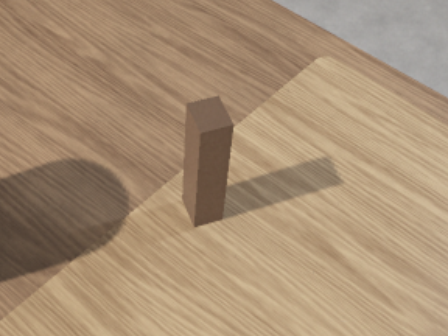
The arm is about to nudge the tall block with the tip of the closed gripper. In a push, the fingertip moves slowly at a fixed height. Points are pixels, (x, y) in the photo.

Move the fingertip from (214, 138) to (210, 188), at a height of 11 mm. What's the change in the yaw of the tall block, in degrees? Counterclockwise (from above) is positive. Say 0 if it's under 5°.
-13
